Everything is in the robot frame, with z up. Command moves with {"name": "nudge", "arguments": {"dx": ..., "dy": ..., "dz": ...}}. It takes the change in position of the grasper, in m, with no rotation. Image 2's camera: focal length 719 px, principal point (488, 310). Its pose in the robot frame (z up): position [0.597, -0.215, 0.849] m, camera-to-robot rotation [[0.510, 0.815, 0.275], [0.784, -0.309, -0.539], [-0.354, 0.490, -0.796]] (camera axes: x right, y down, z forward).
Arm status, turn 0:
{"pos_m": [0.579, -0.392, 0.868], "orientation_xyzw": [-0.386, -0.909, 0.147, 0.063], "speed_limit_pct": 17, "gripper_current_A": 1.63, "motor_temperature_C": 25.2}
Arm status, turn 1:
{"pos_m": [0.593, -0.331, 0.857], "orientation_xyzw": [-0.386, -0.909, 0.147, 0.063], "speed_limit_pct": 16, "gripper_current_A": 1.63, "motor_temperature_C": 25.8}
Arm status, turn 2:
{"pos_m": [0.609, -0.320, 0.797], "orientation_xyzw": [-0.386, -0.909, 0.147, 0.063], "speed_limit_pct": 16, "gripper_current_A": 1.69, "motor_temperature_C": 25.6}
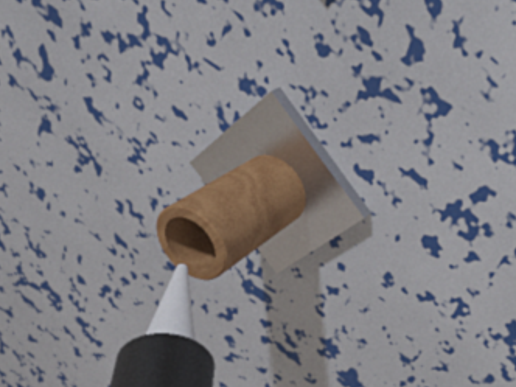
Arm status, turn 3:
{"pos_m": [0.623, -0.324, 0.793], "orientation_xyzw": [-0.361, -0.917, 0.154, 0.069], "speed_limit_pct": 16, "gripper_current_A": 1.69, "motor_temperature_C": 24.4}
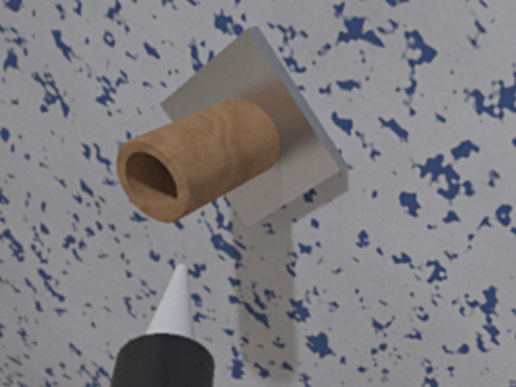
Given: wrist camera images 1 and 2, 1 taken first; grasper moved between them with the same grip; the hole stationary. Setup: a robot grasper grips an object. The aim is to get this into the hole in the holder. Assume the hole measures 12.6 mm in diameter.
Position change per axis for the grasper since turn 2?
[0.014, -0.004, -0.004]
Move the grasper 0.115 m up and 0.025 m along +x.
{"name": "nudge", "arguments": {"dx": 0.025, "dy": 0.000, "dz": 0.115}}
